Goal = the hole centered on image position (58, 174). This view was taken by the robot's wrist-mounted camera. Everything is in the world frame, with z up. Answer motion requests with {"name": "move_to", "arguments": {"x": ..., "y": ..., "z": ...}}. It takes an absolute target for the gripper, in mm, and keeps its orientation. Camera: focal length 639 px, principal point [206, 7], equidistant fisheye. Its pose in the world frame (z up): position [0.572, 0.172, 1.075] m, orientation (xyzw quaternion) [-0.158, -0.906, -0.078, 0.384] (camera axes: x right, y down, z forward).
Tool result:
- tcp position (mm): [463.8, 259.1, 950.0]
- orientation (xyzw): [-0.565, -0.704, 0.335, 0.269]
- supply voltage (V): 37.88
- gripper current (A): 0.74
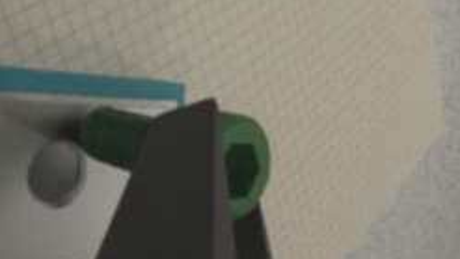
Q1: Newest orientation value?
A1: [-0.565, -0.704, 0.335, 0.269]
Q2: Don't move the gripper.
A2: {"name": "move_to", "arguments": {"x": 463.8, "y": 259.1, "z": 950.0}}
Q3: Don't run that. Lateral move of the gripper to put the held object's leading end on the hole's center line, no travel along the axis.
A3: {"name": "move_to", "arguments": {"x": 483.1, "y": 266.2, "z": 950.0}}
